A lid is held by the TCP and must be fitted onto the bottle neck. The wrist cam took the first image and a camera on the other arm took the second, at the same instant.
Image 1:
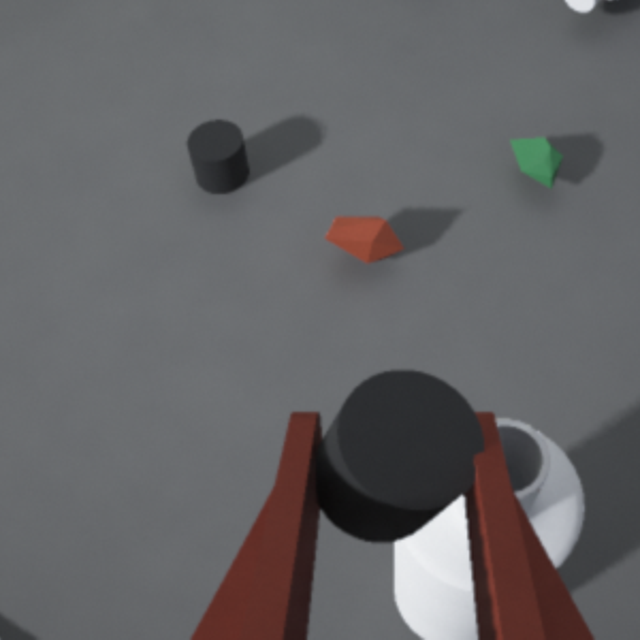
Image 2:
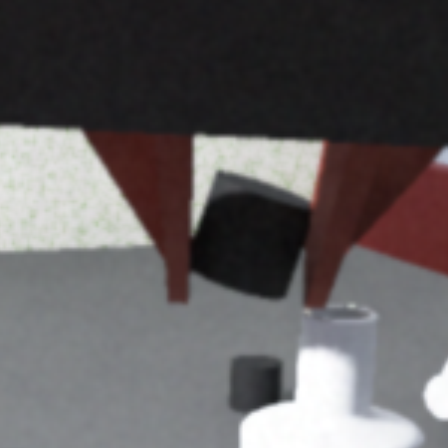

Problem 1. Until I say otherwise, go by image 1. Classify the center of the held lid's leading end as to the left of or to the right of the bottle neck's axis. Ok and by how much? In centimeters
left, 1.67 cm
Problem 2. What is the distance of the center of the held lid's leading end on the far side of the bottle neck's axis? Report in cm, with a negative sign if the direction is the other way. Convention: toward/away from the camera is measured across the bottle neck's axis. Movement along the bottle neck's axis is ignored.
-0.79
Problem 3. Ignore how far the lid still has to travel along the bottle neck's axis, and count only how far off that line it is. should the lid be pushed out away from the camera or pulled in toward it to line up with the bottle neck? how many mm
pushed out away from the camera, 7.9 mm
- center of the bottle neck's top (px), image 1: (506, 458)
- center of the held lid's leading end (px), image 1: (376, 480)
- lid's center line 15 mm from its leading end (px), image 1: (410, 439)
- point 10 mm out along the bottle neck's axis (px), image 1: (515, 431)
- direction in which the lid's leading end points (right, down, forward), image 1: [-0.28, 0.66, 0.70]
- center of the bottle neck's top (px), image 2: (339, 312)
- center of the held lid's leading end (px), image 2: (235, 280)
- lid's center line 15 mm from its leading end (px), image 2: (265, 193)
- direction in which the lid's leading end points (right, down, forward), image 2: [-0.33, 0.94, 0.07]
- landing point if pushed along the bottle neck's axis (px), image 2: (233, 315)
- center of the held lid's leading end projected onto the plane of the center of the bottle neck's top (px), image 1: (377, 493)
